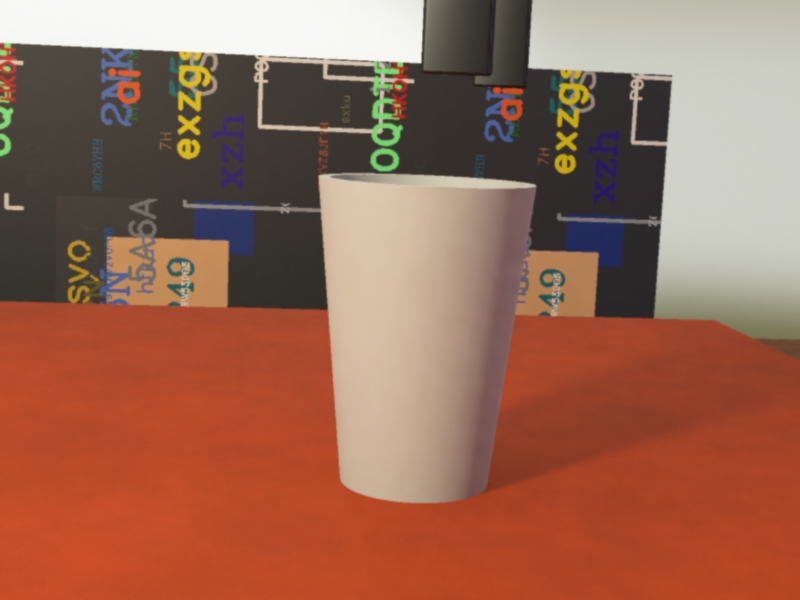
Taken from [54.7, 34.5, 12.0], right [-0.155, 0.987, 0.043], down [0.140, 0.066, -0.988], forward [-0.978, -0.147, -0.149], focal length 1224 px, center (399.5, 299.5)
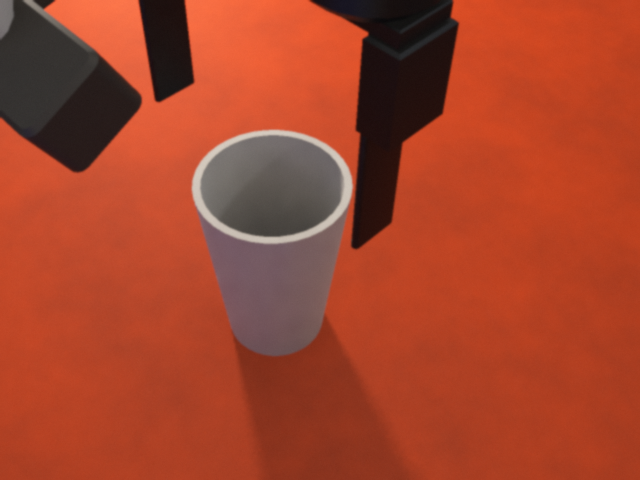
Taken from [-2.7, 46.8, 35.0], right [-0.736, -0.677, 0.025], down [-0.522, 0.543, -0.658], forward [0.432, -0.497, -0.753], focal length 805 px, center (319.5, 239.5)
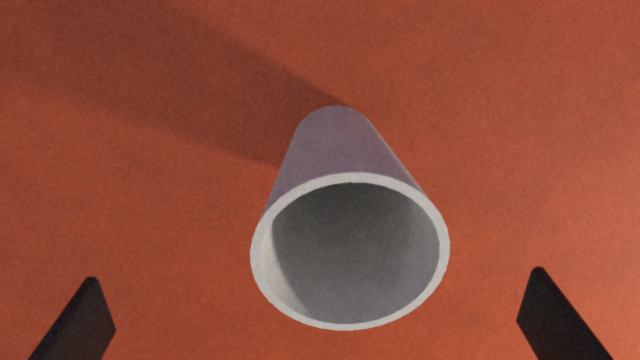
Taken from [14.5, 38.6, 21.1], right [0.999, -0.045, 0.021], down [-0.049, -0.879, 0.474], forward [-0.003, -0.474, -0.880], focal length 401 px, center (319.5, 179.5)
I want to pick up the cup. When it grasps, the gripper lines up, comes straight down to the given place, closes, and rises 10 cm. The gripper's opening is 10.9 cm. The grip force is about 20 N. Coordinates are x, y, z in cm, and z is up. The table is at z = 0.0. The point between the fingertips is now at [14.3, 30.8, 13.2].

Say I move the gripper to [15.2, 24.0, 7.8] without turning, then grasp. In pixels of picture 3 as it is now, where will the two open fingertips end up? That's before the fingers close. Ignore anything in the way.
[224, 323] and [459, 317]

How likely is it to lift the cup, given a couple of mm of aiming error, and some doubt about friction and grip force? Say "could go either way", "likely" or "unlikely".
unlikely

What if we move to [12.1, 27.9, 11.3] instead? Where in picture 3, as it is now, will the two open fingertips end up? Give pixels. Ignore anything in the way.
[95, 326] and [417, 318]

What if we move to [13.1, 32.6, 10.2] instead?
[98, 188] and [451, 182]

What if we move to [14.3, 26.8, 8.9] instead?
[185, 295] and [453, 289]

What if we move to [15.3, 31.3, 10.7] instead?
[174, 230] and [521, 223]
